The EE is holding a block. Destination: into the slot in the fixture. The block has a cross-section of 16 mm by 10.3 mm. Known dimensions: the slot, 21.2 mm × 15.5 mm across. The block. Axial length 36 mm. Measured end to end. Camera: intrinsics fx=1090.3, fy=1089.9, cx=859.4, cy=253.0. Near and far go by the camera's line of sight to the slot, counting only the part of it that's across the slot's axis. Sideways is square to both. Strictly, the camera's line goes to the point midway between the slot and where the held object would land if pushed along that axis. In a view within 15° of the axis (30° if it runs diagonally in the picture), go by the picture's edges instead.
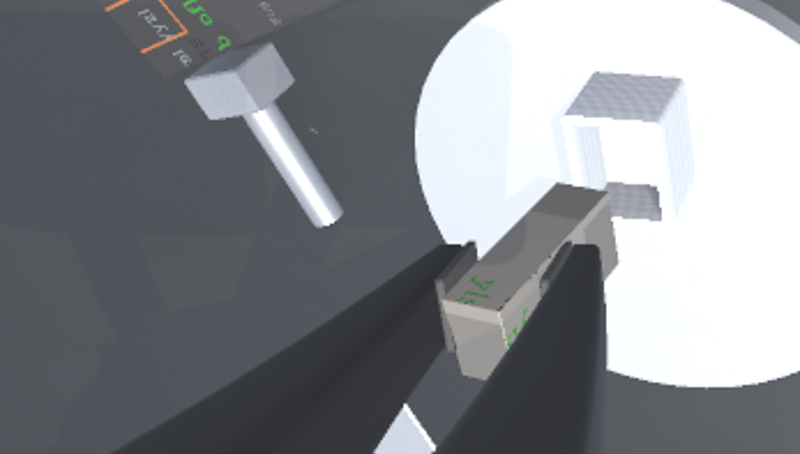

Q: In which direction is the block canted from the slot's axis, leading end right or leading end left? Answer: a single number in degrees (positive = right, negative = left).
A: 8
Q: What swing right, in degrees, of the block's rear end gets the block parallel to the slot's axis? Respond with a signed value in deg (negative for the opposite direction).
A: 8
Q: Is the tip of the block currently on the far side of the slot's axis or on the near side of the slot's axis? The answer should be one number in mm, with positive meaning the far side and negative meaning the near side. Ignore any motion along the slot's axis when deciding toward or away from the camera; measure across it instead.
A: 1.6
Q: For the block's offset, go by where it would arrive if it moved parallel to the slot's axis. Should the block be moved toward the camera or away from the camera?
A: toward the camera
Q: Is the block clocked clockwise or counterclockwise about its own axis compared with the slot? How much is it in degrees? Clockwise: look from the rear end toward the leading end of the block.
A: 0°
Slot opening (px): (618, 174)
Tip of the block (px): (589, 223)
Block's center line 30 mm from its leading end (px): (500, 321)
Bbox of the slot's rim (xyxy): [571, 124, 662, 221]
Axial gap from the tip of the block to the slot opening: 14.6 mm
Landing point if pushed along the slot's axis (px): (614, 179)
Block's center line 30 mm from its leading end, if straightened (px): (527, 330)
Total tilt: 9°
